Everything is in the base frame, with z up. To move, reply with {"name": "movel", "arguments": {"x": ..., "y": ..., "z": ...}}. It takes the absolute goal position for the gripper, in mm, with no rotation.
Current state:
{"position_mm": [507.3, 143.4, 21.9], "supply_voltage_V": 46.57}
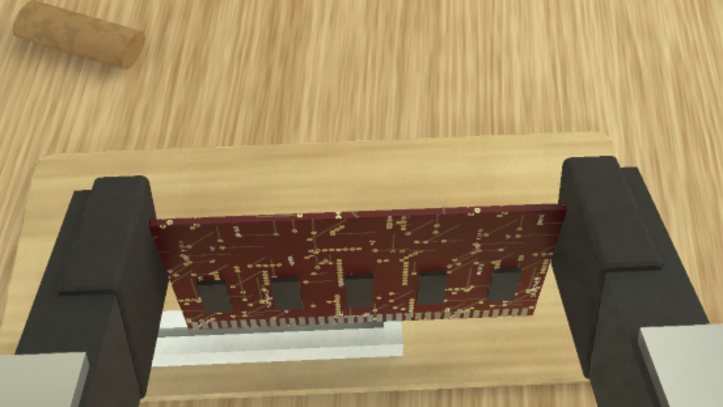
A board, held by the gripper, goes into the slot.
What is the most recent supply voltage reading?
46.57 V
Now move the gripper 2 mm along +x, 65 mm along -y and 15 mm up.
{"name": "movel", "arguments": {"x": 509.3, "y": 78.4, "z": 36.9}}
